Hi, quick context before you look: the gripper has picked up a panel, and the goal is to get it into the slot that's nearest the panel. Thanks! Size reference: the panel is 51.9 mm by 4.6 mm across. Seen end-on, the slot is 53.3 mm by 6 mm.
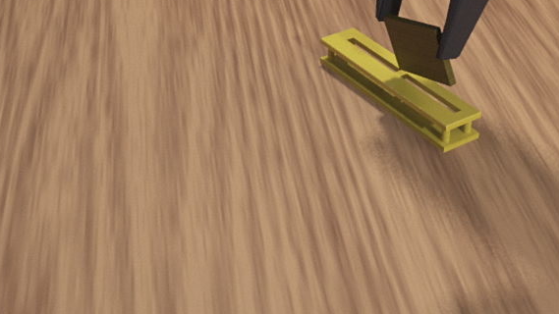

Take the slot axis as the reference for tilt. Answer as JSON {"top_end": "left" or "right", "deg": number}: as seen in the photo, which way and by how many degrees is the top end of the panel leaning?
{"top_end": "left", "deg": 19.1}

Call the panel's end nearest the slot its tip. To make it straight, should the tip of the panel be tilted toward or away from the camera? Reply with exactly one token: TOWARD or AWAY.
AWAY

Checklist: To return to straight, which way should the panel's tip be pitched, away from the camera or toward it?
The tip should be pitched 2.5° away from the camera.

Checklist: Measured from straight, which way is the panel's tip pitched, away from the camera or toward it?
The tip is pitched 2.5° toward the camera.

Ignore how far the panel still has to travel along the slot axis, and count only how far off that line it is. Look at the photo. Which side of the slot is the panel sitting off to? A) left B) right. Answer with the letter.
A
